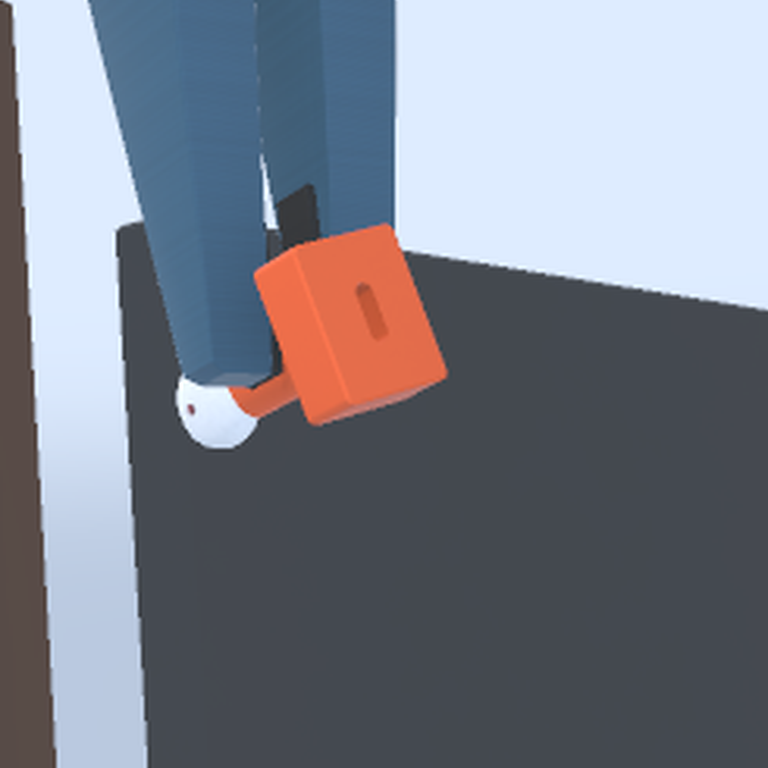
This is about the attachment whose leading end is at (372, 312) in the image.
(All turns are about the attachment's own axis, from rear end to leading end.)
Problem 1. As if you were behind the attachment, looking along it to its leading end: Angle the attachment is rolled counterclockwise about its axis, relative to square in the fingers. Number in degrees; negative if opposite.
-15
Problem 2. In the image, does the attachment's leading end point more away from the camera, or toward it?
toward
